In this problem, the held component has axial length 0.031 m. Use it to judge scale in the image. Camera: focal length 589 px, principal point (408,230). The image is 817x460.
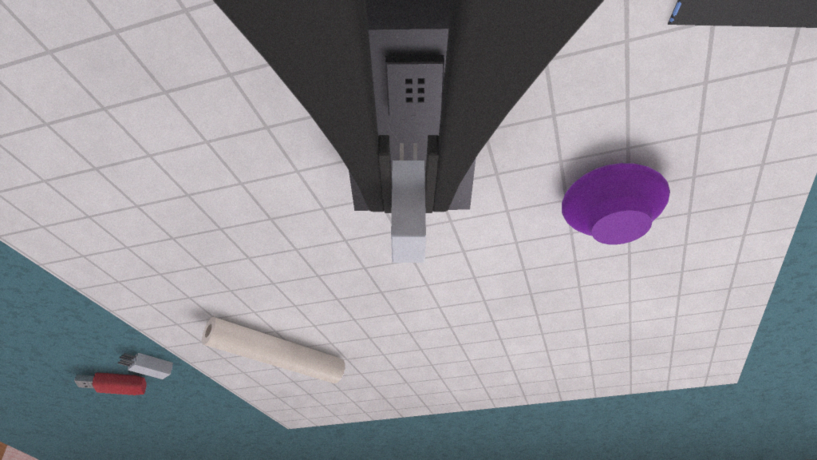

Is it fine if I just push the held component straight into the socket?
Not yet. Shift the held component 1.9 mm right and 0.7 mm away from the camera. Then slide it straight in.
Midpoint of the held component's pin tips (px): (408,153)
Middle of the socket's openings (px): (415,90)
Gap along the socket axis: 25.7 mm
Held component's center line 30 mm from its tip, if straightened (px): (408,246)
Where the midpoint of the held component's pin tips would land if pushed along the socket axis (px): (408,88)
